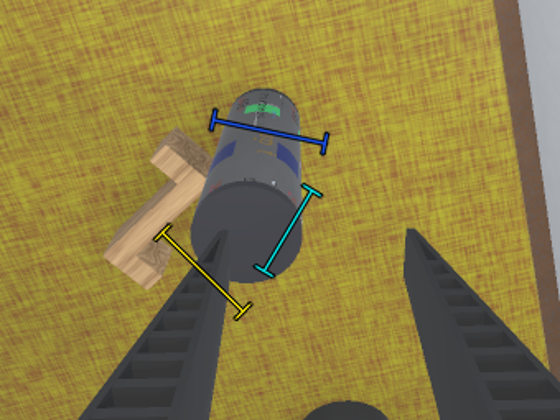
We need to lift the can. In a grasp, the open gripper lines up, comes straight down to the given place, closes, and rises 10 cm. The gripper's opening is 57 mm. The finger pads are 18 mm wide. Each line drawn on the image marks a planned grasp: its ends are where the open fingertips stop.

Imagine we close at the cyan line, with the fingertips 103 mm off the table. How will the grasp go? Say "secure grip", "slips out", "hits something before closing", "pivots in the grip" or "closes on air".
hits something before closing
